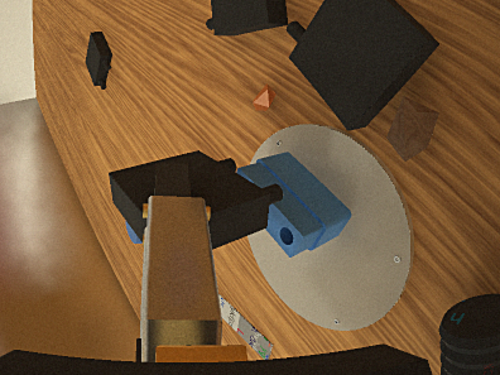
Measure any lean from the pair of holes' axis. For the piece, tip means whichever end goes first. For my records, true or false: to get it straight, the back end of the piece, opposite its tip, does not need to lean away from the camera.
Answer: True
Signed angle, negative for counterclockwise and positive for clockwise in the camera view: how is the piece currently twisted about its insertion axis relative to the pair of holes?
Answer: -19°
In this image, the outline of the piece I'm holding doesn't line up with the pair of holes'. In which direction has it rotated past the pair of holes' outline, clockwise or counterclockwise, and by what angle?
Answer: Counterclockwise, 19°.
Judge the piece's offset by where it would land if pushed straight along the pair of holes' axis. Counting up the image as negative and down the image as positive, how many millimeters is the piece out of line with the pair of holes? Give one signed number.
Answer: -18.7 mm
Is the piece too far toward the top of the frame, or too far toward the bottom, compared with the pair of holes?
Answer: Too far toward the top
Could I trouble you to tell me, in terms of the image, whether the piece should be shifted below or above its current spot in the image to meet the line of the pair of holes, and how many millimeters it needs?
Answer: Below, 18.7 mm
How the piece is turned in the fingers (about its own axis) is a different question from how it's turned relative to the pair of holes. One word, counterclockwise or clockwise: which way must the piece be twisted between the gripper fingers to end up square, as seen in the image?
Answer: clockwise
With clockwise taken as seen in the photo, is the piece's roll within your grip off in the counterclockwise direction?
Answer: Yes
